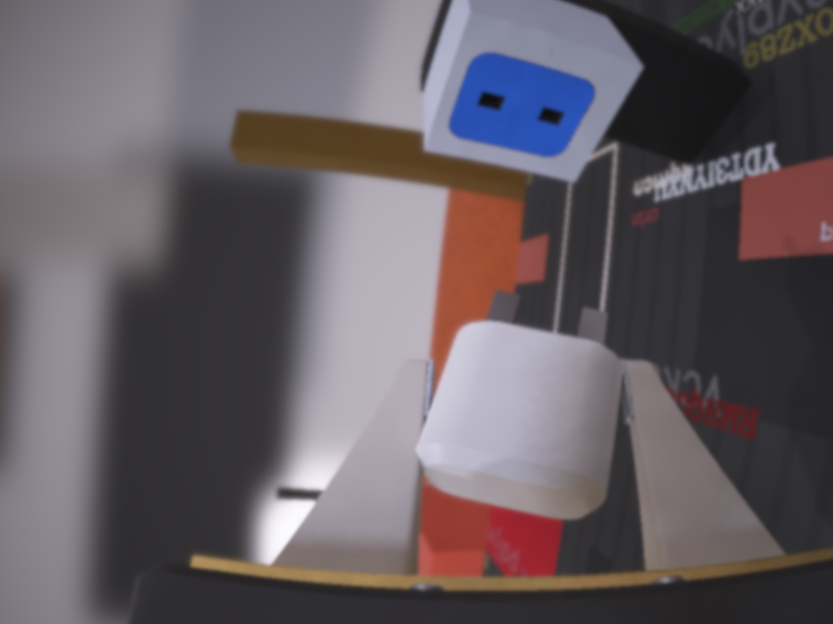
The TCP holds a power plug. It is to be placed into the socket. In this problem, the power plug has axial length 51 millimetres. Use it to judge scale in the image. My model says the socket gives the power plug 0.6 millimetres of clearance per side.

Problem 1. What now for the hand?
Tilt the power plug's tail end 17° right and 10° away from the camera, pivoting on its tip. Twist it 18° clockwise, as seen from its tail end. Move the power plug 5 mm right and 7 mm towards the camera. Then push it straight in.
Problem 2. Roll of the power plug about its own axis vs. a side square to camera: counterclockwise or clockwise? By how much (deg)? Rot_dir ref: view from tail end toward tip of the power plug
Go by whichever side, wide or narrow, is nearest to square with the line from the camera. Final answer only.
2° counterclockwise
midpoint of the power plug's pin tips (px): (551, 304)
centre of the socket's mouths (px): (521, 108)
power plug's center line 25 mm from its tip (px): (532, 386)
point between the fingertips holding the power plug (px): (527, 365)
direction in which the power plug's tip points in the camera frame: [0.24, -0.81, 0.54]
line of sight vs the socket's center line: 32°
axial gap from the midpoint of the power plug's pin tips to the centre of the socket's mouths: 79 mm
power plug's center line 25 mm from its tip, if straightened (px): (568, 393)
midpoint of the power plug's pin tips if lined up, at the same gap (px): (566, 283)
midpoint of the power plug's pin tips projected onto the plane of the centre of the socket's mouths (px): (512, 128)
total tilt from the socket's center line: 20°
